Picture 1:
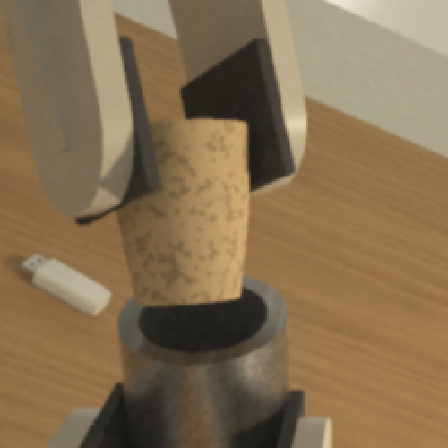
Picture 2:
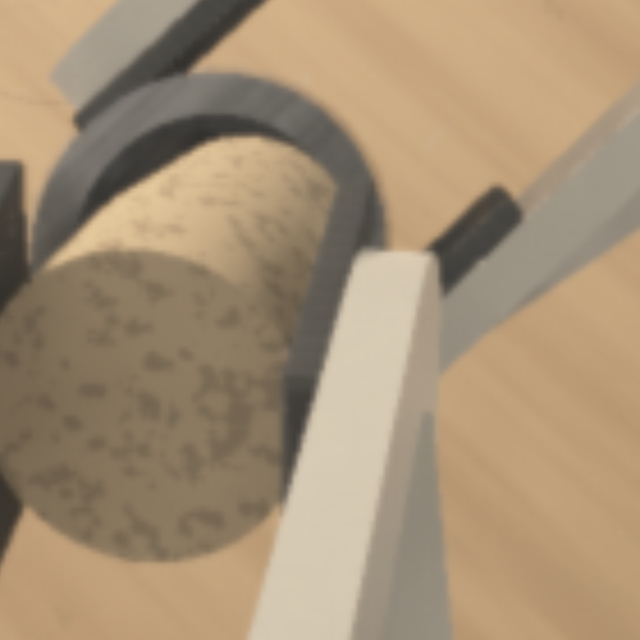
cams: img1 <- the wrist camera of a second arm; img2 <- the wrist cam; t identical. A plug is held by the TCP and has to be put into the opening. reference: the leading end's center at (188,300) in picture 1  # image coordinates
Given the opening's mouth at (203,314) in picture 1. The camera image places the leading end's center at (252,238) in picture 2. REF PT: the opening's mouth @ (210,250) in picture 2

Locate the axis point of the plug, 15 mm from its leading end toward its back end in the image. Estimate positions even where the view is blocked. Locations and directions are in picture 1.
(182,187)
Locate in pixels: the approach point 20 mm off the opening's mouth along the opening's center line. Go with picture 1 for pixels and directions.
(194,181)
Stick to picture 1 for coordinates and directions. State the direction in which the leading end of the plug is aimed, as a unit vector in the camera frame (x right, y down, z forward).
[0.07, 1.00, -0.05]
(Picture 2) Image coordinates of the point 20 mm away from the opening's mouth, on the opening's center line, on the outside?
(210,250)
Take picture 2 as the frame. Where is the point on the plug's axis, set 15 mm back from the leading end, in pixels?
(183,342)
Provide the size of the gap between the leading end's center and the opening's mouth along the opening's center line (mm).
3.8
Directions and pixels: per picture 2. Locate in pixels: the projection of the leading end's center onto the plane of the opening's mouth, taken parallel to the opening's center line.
(251,238)
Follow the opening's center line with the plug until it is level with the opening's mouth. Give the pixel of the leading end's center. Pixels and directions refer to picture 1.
(190,324)
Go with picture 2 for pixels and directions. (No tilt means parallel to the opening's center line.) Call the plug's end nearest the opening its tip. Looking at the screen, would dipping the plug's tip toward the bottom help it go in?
Yes
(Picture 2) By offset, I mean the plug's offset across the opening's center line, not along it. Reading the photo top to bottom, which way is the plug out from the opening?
Toward the top
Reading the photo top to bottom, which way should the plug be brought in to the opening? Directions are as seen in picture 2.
Toward the bottom
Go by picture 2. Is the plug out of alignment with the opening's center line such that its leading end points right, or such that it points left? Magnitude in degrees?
15 degrees right
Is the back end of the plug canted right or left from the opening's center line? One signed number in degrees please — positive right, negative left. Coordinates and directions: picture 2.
-15
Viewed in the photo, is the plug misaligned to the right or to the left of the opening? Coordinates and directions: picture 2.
Right
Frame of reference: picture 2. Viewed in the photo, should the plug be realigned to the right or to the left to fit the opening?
Left
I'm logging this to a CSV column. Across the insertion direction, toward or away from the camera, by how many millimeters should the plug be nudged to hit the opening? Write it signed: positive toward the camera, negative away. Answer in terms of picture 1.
-2.0
